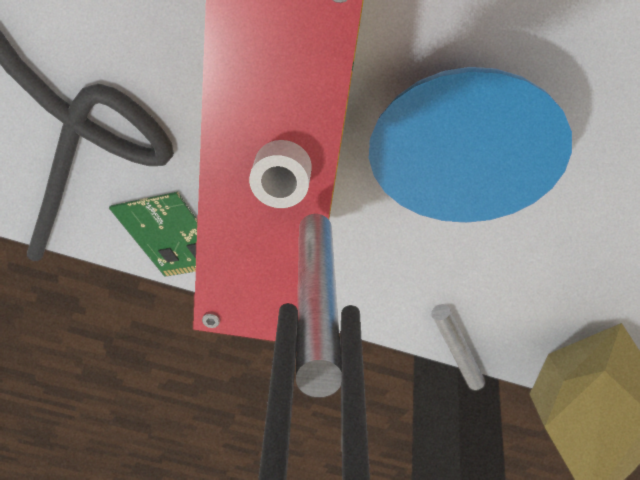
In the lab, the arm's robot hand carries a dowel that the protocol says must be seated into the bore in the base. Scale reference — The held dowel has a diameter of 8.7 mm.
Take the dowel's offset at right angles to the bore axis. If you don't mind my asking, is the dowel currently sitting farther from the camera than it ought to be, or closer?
farther

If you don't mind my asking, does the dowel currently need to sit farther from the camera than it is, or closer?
closer

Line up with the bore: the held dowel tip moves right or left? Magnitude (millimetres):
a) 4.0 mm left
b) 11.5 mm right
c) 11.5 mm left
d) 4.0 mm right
c

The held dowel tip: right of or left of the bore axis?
right

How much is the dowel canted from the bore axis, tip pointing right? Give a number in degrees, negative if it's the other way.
-4

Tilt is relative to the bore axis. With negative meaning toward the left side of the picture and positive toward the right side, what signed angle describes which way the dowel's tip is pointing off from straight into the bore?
-4°

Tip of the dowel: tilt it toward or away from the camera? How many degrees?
Toward, 6°

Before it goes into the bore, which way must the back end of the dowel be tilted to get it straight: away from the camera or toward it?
The back end must be tilted 6° away from the camera.

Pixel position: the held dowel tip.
(315, 228)

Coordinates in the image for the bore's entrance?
(279, 182)

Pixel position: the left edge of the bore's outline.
(261, 178)

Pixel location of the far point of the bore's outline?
(276, 197)

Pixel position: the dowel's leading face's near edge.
(318, 213)

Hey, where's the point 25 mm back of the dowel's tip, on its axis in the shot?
(316, 276)

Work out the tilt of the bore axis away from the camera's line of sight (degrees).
29°

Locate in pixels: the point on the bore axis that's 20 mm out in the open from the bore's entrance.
(268, 223)

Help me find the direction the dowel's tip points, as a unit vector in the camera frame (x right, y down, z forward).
[-0.02, -0.46, 0.89]

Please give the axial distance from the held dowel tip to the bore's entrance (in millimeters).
0.7 mm

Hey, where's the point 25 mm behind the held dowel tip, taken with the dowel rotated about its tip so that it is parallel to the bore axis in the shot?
(307, 285)

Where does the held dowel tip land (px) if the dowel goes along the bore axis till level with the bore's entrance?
(315, 227)
